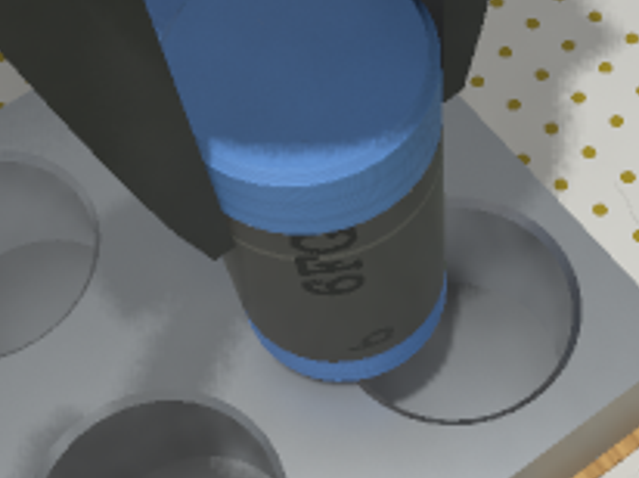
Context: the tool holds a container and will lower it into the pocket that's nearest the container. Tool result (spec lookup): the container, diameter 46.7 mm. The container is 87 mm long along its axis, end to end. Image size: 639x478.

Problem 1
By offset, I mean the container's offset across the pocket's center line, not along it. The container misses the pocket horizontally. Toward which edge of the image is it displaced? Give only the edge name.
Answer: left

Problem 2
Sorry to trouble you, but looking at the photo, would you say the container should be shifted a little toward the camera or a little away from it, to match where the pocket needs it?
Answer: toward
